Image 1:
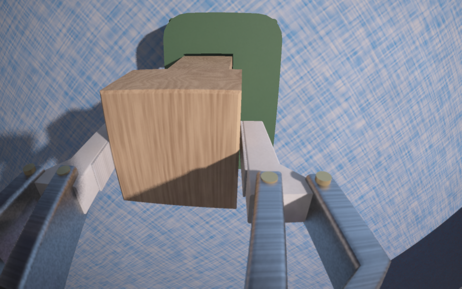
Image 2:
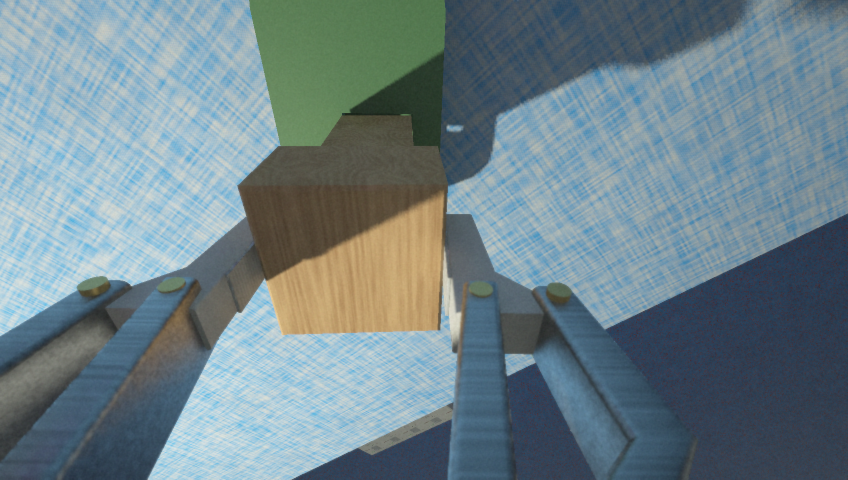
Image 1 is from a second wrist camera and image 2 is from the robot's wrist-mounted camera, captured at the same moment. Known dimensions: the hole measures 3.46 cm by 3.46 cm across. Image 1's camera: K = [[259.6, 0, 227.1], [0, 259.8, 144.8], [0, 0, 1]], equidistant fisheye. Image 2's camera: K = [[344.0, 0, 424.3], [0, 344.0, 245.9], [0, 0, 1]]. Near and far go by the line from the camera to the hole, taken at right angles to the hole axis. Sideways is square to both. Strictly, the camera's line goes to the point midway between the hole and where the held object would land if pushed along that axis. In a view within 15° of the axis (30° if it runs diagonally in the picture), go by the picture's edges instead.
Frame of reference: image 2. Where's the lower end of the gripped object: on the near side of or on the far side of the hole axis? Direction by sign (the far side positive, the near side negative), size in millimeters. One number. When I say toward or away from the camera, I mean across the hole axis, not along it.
-0.5
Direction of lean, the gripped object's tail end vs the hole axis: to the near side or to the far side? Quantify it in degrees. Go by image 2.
2.5° to the near side
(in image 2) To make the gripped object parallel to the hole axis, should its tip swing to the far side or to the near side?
Near side
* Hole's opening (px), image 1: (208, 77)
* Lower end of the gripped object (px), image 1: (208, 79)
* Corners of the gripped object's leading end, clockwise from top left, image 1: (183, 56), (232, 56), (231, 102), (185, 101)
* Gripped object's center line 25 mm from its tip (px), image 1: (202, 89)
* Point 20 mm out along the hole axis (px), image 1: (206, 84)
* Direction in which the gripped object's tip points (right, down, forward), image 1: [0.06, -0.48, 0.87]
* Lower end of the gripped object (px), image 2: (378, 149)
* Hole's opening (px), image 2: (379, 148)
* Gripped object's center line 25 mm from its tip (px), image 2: (375, 166)
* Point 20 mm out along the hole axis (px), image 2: (374, 162)
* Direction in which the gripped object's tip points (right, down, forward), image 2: [-0.05, -0.54, 0.84]
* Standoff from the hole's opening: 3.3 mm
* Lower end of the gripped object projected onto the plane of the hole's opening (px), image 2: (379, 147)
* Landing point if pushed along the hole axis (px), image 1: (208, 78)
